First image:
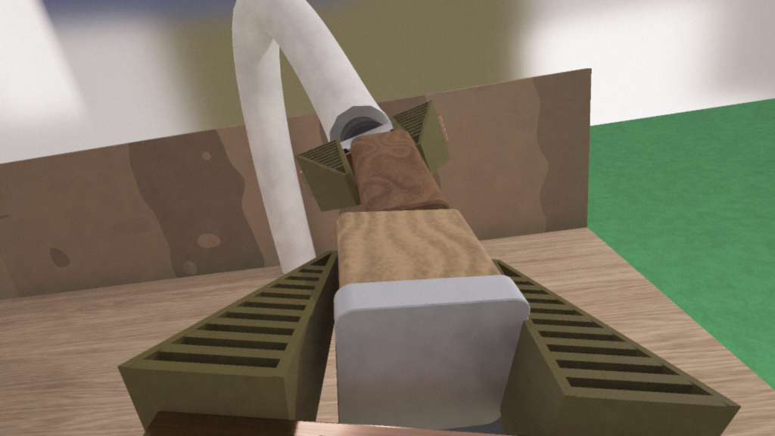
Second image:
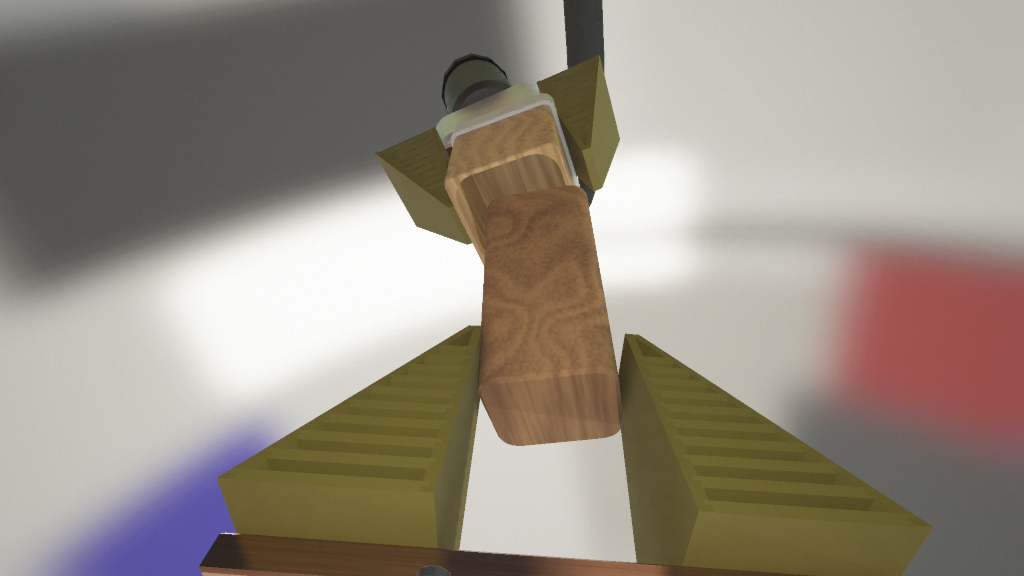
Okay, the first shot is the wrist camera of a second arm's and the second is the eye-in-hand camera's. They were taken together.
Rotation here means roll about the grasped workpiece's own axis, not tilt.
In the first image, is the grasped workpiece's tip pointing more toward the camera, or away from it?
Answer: Toward

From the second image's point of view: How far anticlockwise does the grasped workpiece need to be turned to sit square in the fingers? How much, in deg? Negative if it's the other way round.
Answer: -12

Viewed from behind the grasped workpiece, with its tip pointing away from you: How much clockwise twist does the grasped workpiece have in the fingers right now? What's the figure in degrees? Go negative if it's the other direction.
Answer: -12
